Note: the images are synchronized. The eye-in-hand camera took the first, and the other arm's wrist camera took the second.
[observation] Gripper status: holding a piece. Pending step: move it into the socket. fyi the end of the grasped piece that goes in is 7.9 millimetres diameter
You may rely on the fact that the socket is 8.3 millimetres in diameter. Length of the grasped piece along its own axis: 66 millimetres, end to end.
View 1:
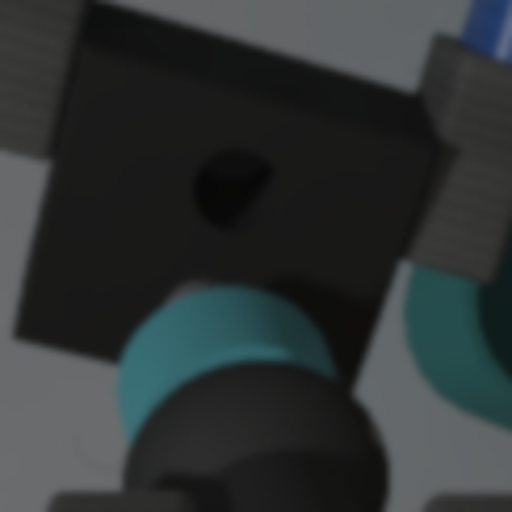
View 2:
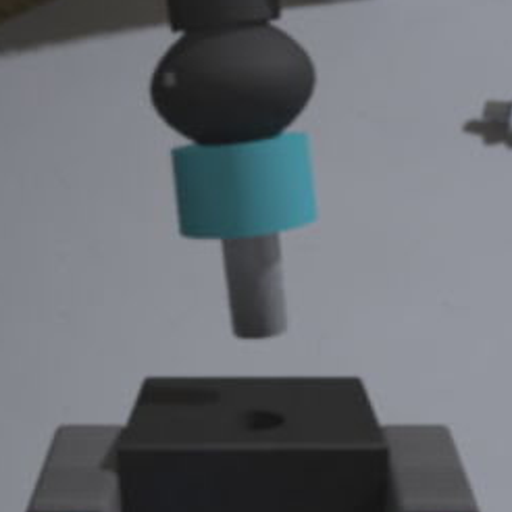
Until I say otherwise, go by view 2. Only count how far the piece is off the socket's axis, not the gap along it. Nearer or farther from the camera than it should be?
farther
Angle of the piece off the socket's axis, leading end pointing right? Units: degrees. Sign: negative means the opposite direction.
+6
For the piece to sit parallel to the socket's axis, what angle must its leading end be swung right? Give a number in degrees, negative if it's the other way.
-6
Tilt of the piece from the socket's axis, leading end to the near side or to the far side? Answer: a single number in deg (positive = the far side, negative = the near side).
+2
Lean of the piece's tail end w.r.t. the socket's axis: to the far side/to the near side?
near side
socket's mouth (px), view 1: x=236, y=191
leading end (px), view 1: x=203, y=318
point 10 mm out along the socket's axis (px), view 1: x=239, y=230
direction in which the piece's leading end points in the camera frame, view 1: [-0.20, -0.54, 0.82]
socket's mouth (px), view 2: x=254, y=420
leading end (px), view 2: x=260, y=331
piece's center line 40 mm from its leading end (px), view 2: x=224, y=15
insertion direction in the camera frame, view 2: [0.00, 0.92, 0.39]
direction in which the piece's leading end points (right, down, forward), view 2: [0.11, 0.90, 0.41]
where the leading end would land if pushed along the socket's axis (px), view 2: x=260, y=399
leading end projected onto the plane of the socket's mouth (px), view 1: x=202, y=275
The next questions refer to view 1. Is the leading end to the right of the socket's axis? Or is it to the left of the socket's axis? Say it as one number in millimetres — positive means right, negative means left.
-3.7
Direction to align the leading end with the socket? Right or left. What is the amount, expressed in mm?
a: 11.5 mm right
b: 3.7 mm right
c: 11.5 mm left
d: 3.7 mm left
b
